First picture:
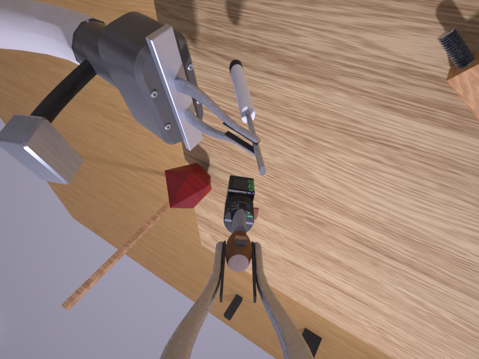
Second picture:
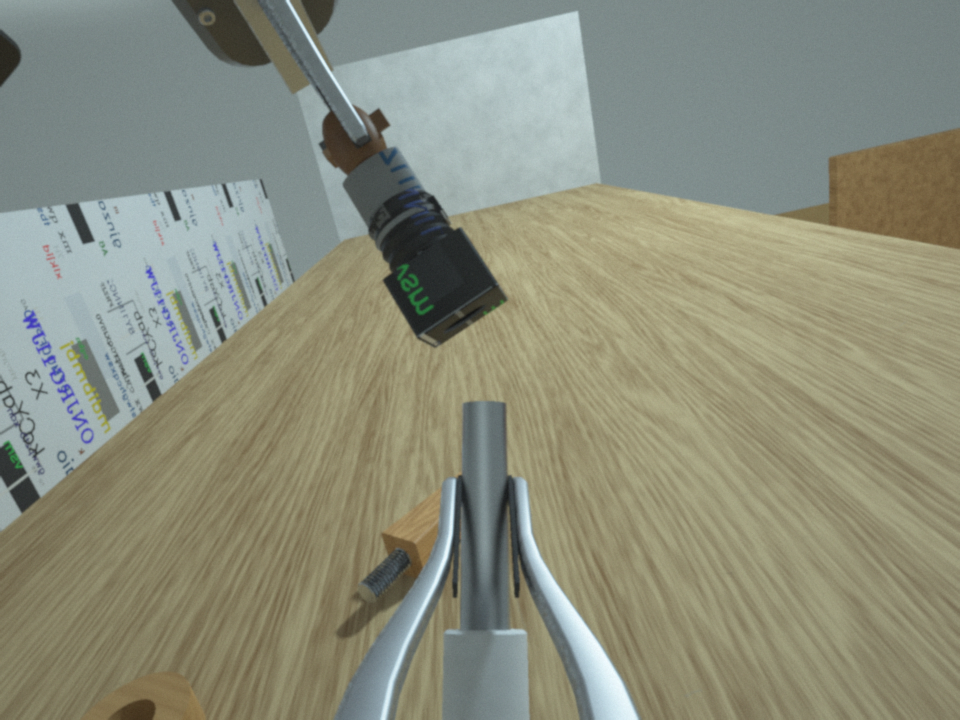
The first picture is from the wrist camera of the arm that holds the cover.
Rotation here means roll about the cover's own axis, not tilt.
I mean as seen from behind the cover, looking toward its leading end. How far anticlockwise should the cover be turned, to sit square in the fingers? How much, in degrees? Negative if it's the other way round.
8
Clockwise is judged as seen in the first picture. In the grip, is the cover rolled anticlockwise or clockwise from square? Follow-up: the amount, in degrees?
clockwise, 8°
